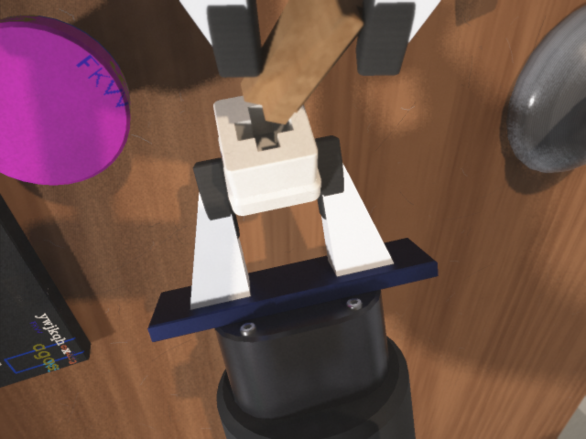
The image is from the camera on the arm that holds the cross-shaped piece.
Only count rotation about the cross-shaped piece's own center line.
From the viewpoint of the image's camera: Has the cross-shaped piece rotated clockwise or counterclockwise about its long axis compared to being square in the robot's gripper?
counterclockwise

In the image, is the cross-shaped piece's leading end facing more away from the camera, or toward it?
away
